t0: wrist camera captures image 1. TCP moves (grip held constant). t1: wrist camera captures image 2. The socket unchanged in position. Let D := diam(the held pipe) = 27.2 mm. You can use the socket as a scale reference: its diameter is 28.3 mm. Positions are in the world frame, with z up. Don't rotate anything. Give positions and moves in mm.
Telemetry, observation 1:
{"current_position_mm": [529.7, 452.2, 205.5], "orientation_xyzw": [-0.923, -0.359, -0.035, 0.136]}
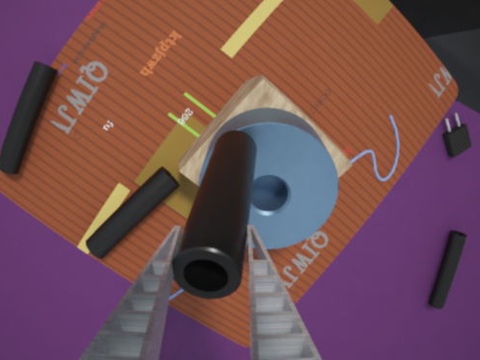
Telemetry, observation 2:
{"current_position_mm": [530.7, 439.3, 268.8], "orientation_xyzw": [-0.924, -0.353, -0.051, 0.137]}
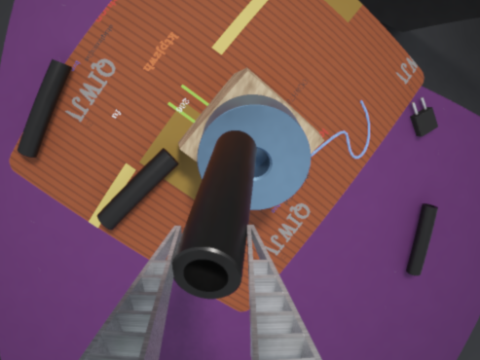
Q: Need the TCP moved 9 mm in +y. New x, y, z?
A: [530.7, 448.3, 268.8]
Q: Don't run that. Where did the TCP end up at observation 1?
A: [529.7, 452.2, 205.5]
